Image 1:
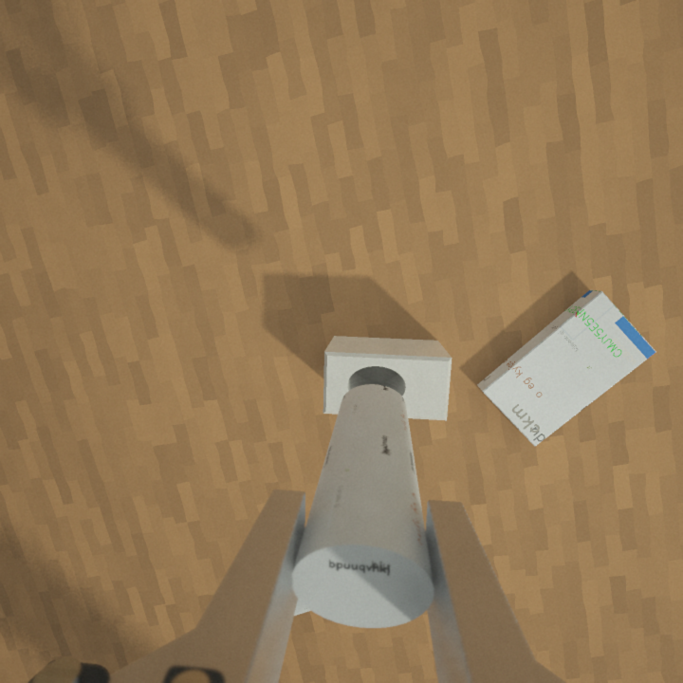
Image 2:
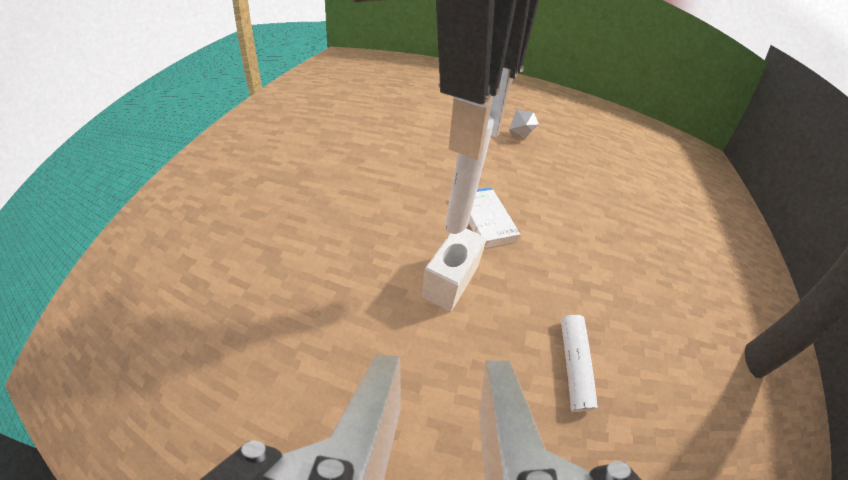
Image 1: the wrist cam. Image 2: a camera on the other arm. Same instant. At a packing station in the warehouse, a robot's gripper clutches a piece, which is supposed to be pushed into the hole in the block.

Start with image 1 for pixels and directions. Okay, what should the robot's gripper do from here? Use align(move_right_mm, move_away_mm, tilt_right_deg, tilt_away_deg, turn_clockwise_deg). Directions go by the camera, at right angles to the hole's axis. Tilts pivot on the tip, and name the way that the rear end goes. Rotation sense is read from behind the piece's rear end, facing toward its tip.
align(1.2, 4.3, 1, -1, 0)
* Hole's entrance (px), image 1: [376, 386]
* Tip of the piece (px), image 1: [373, 405]
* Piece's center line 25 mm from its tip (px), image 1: [371, 430]
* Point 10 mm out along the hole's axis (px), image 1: [376, 392]
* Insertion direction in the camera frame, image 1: [0.09, -0.18, 0.98]
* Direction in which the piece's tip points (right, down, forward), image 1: [0.10, -0.20, 0.97]
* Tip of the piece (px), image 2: [456, 222]
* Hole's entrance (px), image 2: [455, 255]
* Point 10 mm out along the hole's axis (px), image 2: [456, 248]
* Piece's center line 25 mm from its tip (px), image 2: [461, 201]
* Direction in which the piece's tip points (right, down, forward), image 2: [-0.08, 0.63, 0.77]
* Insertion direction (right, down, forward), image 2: [-0.06, 0.65, 0.76]
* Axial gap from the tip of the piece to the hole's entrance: 42.0 mm
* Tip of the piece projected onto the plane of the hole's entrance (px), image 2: [450, 254]
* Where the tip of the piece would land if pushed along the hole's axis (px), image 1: [374, 378]

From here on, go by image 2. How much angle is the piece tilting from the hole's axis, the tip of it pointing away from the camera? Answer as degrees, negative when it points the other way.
1
